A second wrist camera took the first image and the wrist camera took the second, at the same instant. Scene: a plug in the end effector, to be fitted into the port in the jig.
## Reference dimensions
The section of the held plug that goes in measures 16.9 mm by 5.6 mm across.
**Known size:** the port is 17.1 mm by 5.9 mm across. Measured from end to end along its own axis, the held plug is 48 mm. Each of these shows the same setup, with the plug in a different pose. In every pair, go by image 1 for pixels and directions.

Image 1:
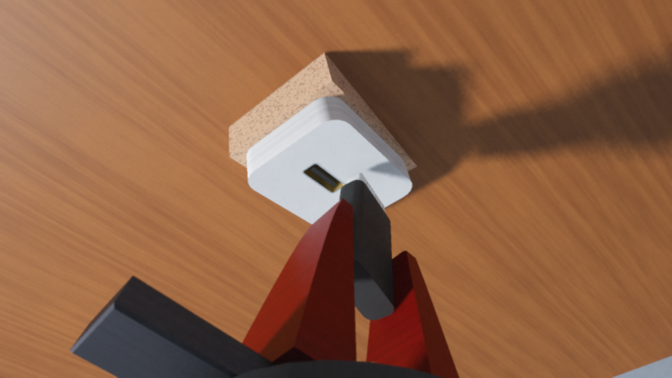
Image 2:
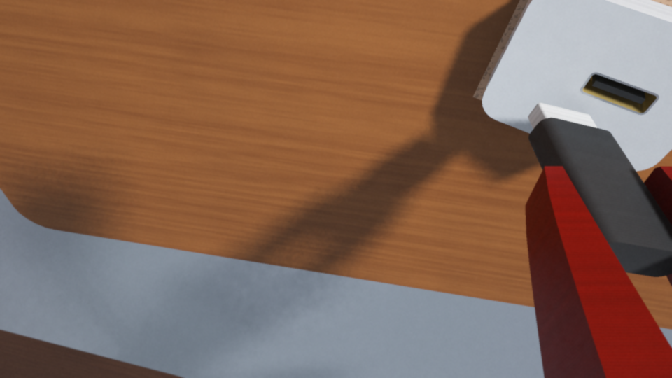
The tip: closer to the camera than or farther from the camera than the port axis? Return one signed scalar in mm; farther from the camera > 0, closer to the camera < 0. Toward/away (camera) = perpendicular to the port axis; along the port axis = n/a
+6

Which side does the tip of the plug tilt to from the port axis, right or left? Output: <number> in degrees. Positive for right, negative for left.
+11

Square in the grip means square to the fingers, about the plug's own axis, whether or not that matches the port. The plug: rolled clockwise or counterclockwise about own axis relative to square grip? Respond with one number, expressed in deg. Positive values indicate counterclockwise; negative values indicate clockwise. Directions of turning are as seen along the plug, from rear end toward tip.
-15
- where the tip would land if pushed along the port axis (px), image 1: [362, 180]
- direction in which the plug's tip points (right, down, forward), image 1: [0.08, -0.52, 0.85]

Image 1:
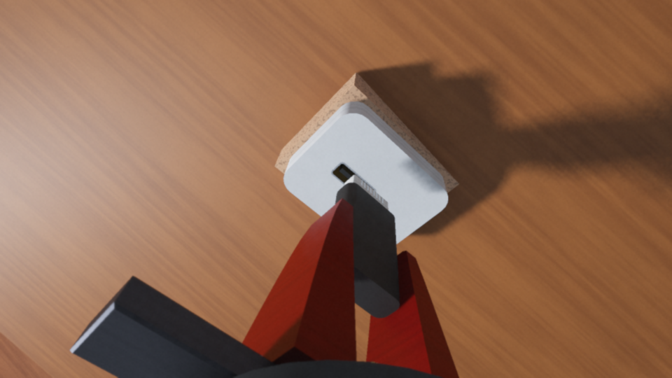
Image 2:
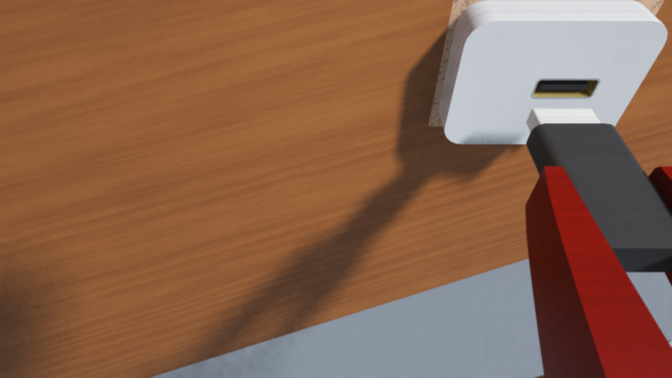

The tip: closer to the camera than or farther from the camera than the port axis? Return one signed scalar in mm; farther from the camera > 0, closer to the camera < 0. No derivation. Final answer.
0

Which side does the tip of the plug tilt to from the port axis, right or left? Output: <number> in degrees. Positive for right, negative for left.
0

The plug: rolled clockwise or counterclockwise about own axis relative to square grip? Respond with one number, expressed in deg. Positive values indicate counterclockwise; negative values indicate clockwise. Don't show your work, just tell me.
0
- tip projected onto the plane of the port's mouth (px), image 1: [367, 181]
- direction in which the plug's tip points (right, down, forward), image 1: [0.08, -0.52, 0.85]

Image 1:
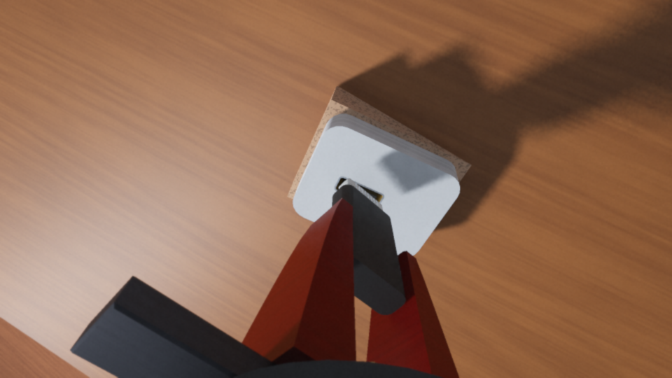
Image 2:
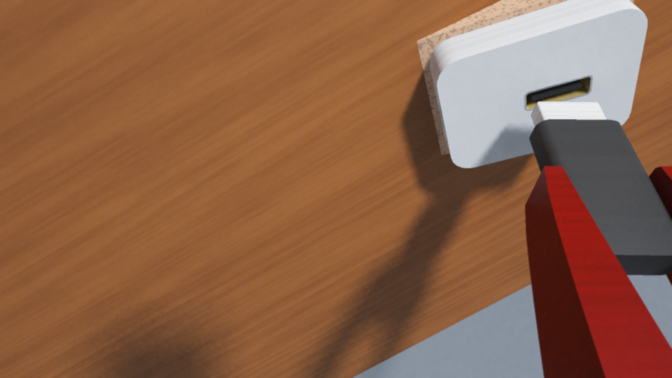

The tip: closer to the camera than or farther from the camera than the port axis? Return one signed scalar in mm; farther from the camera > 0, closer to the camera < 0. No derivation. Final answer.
-1

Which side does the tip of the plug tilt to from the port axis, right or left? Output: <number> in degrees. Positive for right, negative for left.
-6

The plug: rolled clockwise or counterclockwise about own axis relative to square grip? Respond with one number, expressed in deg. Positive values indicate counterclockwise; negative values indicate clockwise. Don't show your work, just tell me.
0
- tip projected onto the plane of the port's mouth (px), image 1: [361, 189]
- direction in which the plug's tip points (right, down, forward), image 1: [0.01, -0.47, 0.88]

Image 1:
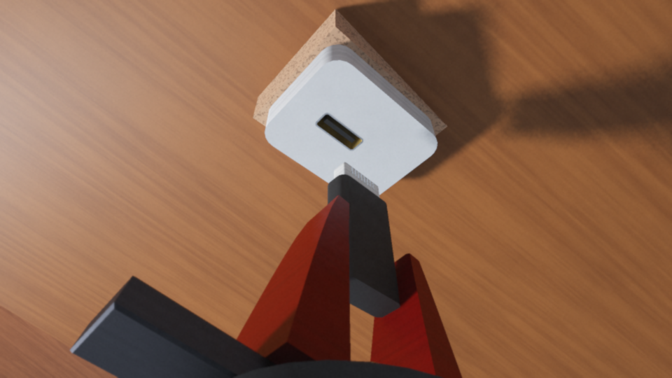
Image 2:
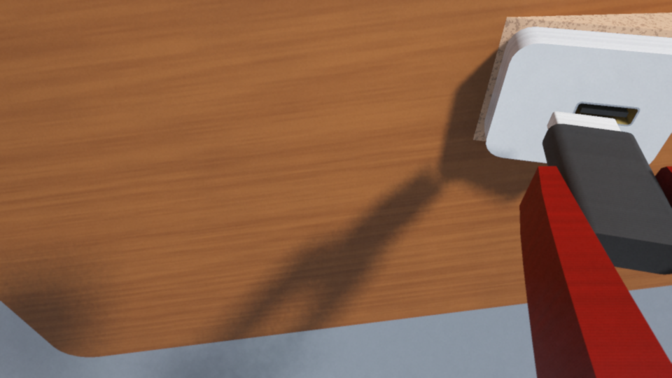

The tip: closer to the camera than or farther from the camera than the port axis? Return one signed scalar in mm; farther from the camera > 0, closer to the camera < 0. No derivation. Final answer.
+11

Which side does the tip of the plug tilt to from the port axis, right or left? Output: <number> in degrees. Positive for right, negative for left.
0

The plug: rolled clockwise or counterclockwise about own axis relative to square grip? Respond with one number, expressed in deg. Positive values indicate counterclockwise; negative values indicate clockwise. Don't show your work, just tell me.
-2
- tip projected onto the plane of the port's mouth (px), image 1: [355, 155]
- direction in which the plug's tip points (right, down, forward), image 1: [-0.01, -0.67, 0.74]

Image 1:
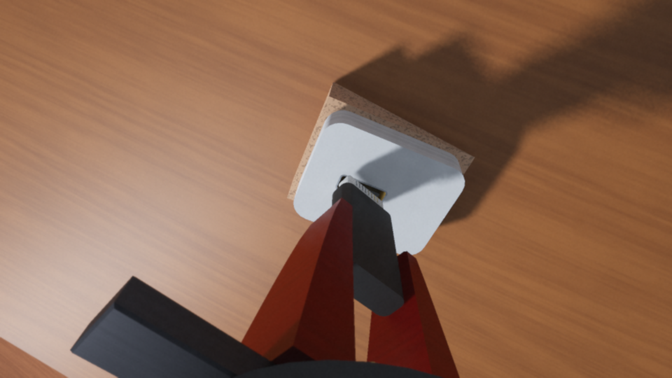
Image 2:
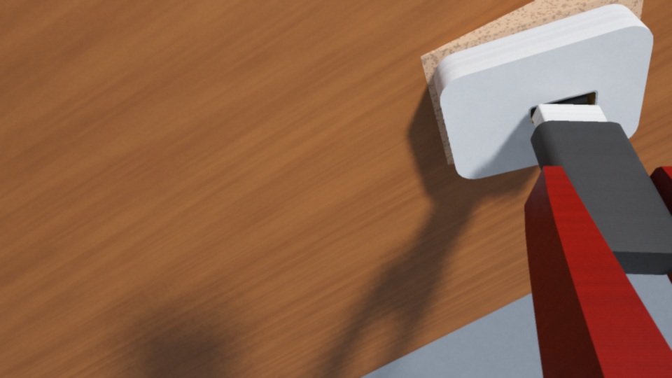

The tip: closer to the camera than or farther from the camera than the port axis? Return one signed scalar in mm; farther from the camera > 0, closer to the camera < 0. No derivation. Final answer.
0

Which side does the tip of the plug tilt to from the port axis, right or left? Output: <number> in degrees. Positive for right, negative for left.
-4

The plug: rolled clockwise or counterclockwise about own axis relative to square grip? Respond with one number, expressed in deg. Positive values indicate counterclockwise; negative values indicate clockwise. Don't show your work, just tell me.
0
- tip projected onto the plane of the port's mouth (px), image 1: [361, 190]
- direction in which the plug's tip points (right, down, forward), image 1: [0.02, -0.51, 0.86]

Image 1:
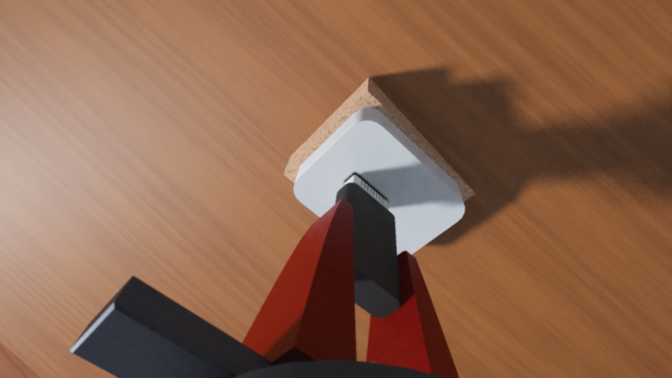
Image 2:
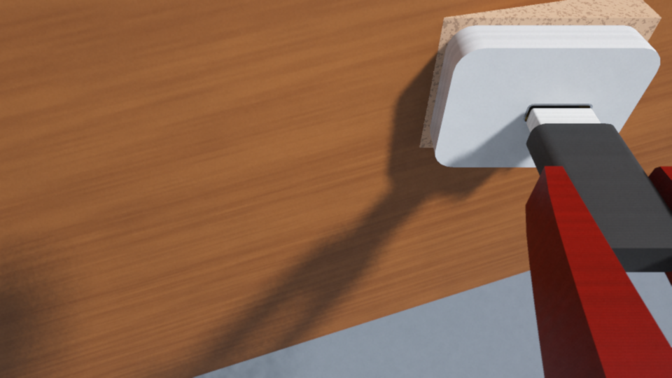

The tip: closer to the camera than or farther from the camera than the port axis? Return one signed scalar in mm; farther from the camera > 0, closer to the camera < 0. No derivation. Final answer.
0

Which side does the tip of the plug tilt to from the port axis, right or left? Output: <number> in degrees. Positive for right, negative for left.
0

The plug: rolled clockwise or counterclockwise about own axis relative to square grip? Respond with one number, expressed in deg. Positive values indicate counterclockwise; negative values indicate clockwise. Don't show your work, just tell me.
0
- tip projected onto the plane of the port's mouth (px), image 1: [366, 191]
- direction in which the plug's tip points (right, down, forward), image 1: [0.08, -0.52, 0.85]
